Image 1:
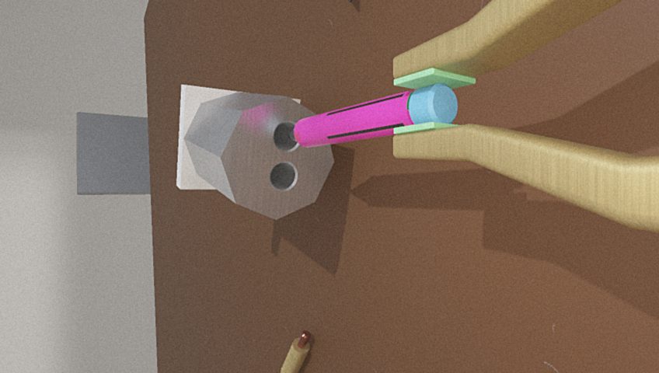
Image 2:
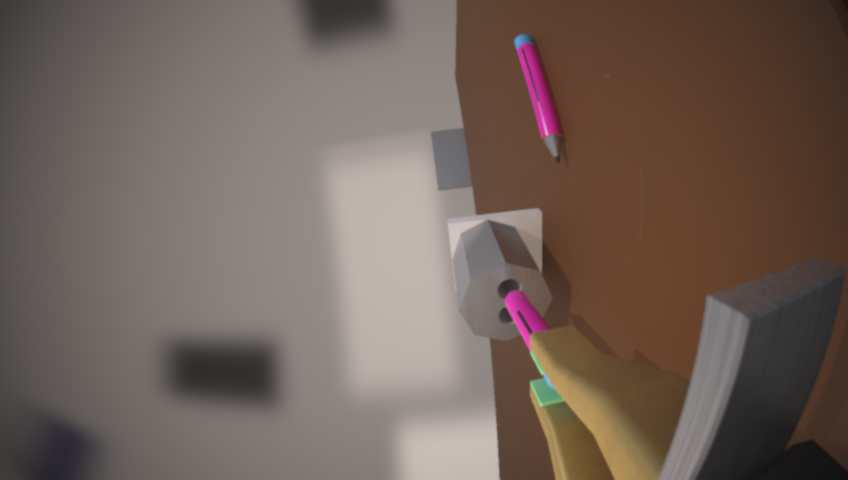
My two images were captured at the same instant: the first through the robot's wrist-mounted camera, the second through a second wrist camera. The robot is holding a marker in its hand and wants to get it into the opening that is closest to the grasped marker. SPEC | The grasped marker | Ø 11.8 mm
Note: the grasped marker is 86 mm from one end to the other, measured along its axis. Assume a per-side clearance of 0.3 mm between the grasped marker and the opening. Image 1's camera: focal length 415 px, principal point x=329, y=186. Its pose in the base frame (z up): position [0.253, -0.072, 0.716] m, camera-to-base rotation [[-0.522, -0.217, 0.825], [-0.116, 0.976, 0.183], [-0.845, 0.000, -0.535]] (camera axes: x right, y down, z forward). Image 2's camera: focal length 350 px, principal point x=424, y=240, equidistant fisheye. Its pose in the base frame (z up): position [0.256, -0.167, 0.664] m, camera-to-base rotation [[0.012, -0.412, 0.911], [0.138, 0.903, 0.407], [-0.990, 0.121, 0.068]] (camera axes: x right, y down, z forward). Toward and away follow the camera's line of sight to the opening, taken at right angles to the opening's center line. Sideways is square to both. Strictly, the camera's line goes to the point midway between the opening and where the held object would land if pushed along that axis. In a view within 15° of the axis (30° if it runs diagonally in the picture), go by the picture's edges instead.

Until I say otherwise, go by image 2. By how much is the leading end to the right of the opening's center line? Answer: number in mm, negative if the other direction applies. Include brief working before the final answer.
Leading end at x=509, y=291, opening at x=509, y=289
Gap along the axis ≈ 1.9 mm
Pushed straight in, it lands at x=509, y=289
Its miss has a component of 0.4 px to the left
Scale that way ≈ 1.78 px/mm
Offset = 0.4 / 1.78 = 0.2 mm
=> -0.2
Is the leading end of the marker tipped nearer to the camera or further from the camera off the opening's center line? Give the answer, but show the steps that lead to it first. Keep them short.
Leading end at x=509, y=291
50 mm back along its center line: x=535, y=331
If it were straight, that would be at x=531, y=352
The difference has a component of 16.2 px nearer to the camera
At about 1.63 px/mm, that's 16.2 / 1.63 = 9.9 mm
Its rear end leans asin(9.9 / 50) = 11° that way, so its leading end points further from the camera
=> Further
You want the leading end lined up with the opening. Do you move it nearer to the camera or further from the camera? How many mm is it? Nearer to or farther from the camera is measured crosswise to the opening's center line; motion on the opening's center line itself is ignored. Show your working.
Image 2: leading end at x=509, y=291, opening at x=509, y=289
Image 1: leading end at x=289, y=136, opening at x=287, y=136
Let g be the gap along the axis, d the offset away from image 2's camera, and s the offset to the right in image 2
s ≈ -0.2 mm
In image 2 it looks 0.9 mm out along the axis: 0.57 g + 0.82 d = 0.9
In image 1 it looks -0.1 mm across the axis (down is positive): 0.9 d - 0.43 s = -0.1
Solving: g = 1.9 mm, d = -0.2 mm
=> 0.2 mm further
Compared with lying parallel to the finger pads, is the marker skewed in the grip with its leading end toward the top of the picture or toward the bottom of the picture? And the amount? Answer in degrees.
0 degrees
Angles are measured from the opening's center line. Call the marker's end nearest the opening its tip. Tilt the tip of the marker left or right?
Right
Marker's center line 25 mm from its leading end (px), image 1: x=320, y=130
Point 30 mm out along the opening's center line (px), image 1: x=322, y=145
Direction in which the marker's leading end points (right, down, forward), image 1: [-0.56, 0.00, 0.83]
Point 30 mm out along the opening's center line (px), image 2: x=521, y=322
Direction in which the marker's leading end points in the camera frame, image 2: [0.01, -0.20, 0.98]
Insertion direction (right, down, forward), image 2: [0.01, -0.41, 0.91]
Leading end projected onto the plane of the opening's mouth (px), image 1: x=287, y=136
